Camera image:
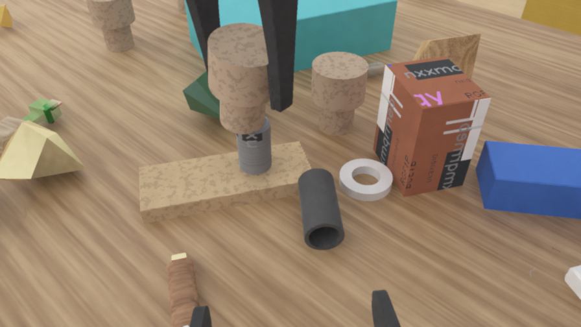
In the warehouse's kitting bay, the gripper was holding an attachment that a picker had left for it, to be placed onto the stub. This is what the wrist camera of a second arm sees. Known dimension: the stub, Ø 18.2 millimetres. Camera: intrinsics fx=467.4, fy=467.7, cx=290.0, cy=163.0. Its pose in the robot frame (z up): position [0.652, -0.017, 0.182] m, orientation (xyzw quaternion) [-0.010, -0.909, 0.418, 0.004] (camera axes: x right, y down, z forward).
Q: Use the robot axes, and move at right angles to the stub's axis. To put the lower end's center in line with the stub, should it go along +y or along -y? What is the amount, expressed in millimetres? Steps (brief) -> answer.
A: Move right ≈ 5.3 mm, along [-1.00, -0.09, 0.00]
Move farther from the camera ≈ 1.7 mm, along [0.09, -1.00, 0.00]
y: 5.3 × -0.09 + 1.7 × -1.0 = -2.2 mm
Answer: 2.2 mm -y
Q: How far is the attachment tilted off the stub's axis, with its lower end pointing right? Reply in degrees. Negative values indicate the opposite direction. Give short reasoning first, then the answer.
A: Lower end at (242, 119)
30 mm back along its center line: (244, 71)
If it were straight, that would be at (237, 66)
The difference has a component of 6.7 px right
At about 2.15 px/mm, that's 6.7 / 2.15 = 3.1 mm
Its back end leans asin(3.1 / 30) = 6° that way, so its lower end points left
Answer: -6
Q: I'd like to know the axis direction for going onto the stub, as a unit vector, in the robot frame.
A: [0.00, 0.00, -1.00]
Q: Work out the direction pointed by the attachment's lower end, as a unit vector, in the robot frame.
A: [0.12, -0.13, -0.98]
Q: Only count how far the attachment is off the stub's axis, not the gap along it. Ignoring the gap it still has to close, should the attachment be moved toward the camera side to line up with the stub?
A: No
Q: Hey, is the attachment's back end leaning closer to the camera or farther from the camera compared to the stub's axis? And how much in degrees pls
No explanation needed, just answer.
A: 8 degrees closer
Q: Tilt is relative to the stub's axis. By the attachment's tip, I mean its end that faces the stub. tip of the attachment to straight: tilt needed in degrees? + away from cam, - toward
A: -8°
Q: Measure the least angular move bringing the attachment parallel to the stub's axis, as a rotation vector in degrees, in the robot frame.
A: [7, 7, 0]
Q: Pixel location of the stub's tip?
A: (252, 120)
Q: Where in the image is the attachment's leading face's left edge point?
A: (219, 118)
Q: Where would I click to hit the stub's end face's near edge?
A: (253, 128)
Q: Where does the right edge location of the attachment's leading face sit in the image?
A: (264, 119)
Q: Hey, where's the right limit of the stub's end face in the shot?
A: (266, 119)
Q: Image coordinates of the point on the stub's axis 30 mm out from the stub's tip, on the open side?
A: (249, 69)
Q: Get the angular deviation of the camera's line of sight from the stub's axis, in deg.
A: 55
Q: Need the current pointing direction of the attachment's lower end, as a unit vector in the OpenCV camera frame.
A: [-0.12, 0.66, 0.74]
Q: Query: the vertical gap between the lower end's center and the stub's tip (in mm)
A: 2.7
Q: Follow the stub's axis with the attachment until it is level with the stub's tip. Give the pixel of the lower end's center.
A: (242, 123)
